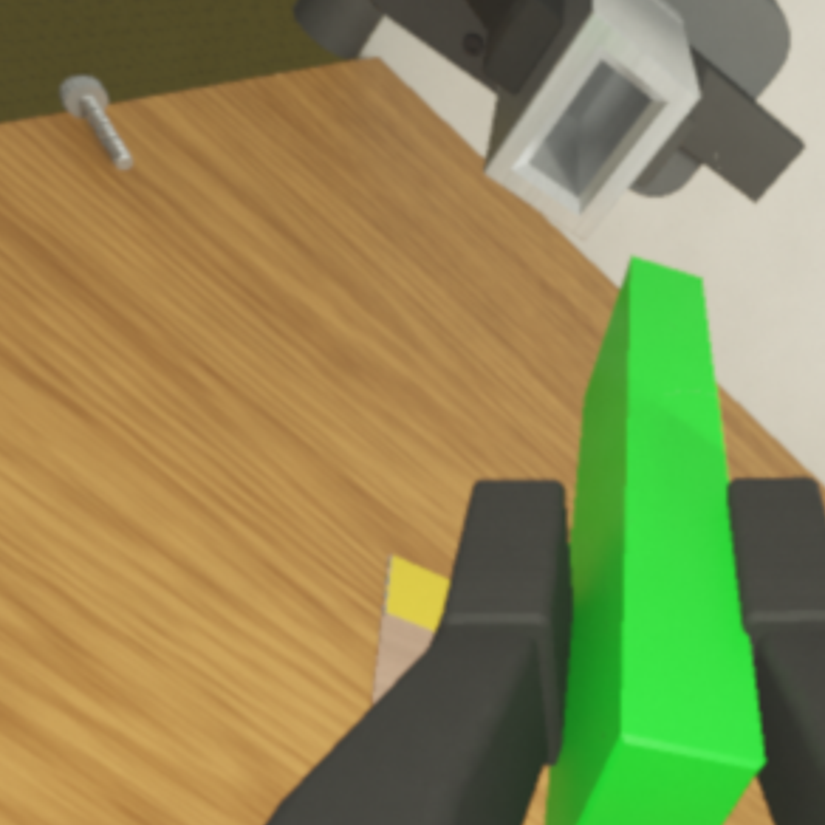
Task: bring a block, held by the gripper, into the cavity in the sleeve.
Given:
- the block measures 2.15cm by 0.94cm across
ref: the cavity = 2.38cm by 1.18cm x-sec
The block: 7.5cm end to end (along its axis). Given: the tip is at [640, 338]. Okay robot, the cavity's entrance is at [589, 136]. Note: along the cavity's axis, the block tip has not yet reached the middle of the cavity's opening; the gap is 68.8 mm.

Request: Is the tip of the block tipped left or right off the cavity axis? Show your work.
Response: Tip at [640, 338]
50 mm back along its center line: [640, 600]
If it were straight, that would be at [664, 640]
The difference has a component of 23.0 px left
At about 10.98 px/mm, that's 23.0 / 10.98 = 2.1 mm
Its rear end leans asin(2.1 / 50) = 2° that way, so its tip points right
So: right

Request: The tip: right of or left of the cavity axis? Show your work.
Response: Tip at [640, 338], cavity at [589, 136]
Gap along the axis ≈ 68.8 mm
Pushed straight in, it lands at [624, 129]
Its miss has a component of 35.6 px right
Scale that way ≈ 5.44 px/mm
Offset = 35.6 / 5.44 = 6.5 mm
So: right

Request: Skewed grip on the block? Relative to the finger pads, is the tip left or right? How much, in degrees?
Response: 0°

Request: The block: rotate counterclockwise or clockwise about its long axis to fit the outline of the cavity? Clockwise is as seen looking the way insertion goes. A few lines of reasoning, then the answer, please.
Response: Across its tip, its midline runs from [606, 328] to [674, 348]
Matched to the cavity, that would run from [611, 318] to [668, 358]
So it's rolled about 20° counterclockwise
So: clockwise

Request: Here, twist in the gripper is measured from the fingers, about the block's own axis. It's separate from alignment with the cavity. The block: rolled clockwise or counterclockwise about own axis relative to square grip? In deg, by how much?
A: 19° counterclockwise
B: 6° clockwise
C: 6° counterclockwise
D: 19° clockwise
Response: D

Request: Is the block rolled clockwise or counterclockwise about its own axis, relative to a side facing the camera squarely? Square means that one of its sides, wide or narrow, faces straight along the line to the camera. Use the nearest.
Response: clockwise

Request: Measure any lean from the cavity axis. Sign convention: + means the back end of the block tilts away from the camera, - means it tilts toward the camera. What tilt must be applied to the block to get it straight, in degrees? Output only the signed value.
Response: +6

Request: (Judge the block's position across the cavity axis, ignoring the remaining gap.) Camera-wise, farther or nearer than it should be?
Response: Nearer

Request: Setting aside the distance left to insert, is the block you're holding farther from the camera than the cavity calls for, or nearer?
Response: Nearer

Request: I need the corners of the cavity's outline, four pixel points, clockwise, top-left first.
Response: [601, 61], [653, 103], [577, 203], [526, 167]

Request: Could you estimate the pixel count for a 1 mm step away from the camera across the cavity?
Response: 5.4

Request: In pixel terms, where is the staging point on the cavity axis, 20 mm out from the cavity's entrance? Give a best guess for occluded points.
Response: [589, 184]
